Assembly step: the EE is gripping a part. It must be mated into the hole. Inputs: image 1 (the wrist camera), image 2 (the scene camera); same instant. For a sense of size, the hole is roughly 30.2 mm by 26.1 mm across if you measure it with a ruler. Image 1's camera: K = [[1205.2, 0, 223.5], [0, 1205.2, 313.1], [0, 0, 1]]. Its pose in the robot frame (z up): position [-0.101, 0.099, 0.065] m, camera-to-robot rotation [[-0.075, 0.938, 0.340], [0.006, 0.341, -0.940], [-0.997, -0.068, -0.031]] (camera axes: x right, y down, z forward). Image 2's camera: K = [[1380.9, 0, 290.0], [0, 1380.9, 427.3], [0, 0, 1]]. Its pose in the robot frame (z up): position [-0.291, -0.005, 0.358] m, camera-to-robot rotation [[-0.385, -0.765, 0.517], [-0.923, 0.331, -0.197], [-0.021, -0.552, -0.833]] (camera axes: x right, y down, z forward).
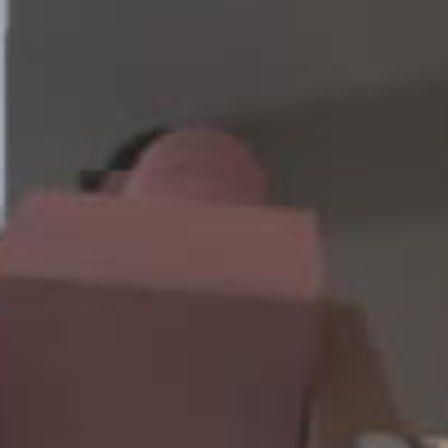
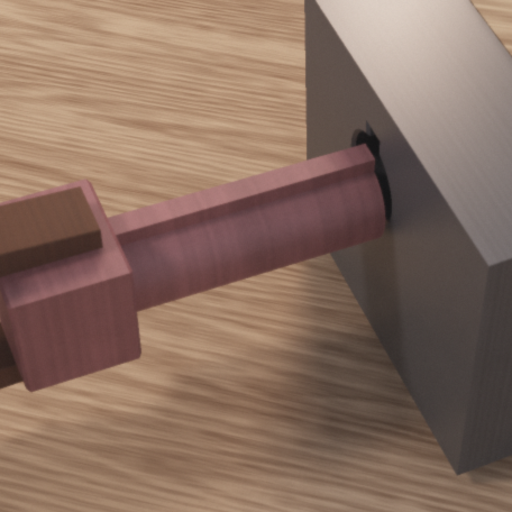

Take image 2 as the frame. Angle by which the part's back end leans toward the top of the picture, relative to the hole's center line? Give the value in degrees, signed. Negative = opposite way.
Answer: +1.5

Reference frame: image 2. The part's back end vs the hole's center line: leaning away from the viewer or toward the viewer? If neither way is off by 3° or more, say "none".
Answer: none

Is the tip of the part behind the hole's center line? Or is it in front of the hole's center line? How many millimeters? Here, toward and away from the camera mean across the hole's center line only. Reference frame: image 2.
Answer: behind, 2.7 mm

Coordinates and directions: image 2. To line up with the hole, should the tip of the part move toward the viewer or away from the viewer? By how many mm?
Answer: toward, 2.7 mm
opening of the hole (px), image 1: (172, 196)
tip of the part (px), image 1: (198, 193)
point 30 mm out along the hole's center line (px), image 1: (166, 241)
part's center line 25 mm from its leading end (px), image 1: (189, 228)
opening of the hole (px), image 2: (371, 177)
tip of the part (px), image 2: (366, 194)
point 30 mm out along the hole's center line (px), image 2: (273, 208)
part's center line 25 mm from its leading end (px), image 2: (285, 218)
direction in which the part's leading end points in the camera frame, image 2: [0.92, -0.31, 0.24]
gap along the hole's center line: 2.1 mm
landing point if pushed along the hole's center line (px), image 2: (372, 192)
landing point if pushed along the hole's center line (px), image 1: (198, 191)

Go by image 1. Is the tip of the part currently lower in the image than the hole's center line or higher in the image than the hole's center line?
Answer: higher

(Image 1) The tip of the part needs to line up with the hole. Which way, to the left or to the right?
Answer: left

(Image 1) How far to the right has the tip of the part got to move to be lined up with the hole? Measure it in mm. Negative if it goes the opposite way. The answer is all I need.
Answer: -5.0
